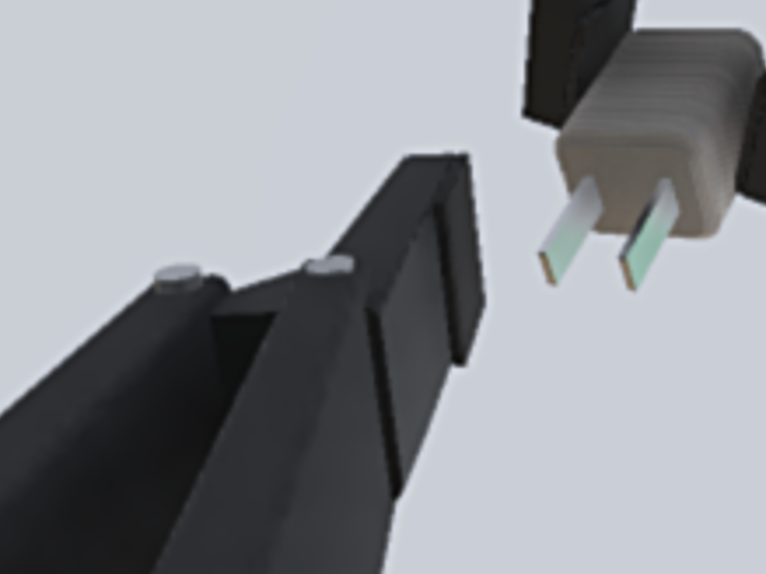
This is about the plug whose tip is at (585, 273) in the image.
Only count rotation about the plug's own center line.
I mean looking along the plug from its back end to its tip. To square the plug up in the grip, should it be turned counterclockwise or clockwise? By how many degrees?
counterclockwise, 19.0°
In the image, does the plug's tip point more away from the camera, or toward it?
toward
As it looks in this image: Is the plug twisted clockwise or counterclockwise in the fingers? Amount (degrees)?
counterclockwise, 19.0°
